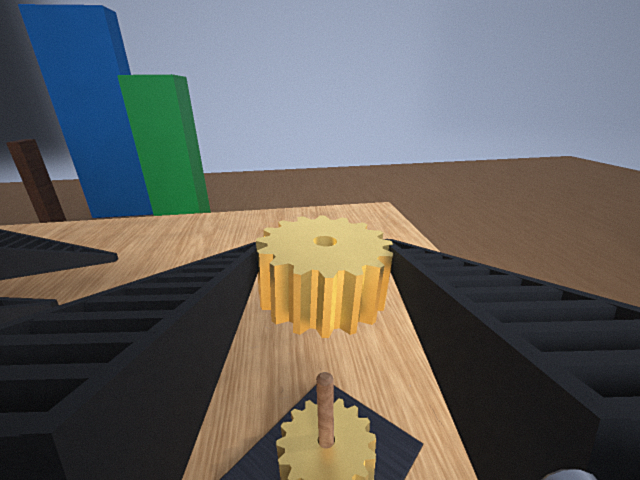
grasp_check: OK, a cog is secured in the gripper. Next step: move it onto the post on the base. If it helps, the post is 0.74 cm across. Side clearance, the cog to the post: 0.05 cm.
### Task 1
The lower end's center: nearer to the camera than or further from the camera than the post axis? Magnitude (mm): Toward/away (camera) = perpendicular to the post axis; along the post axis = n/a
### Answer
further, 3.4 mm

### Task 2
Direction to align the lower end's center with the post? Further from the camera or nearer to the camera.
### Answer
nearer

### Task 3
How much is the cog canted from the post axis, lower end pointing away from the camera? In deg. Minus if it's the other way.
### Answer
1

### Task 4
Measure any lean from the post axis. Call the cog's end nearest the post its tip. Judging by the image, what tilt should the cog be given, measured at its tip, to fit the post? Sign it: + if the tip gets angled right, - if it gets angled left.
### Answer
4°

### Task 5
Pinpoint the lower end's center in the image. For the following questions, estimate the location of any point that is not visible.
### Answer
(322, 293)

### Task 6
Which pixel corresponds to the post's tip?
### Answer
(324, 376)

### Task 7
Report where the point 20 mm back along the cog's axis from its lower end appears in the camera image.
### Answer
(324, 247)

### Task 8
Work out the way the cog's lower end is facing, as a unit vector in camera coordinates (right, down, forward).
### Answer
[-0.05, 0.89, 0.45]

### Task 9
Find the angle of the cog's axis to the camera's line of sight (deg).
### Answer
55°

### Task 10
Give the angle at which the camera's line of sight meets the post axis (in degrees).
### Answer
42°

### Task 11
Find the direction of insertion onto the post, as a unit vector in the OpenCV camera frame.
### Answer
[0.02, 0.90, 0.43]

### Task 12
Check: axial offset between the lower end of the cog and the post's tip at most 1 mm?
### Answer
no

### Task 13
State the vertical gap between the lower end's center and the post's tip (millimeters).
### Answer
39.8 mm

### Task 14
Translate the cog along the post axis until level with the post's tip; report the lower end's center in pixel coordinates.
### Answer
(324, 369)

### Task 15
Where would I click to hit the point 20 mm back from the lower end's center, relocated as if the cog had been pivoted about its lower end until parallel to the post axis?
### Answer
(321, 246)
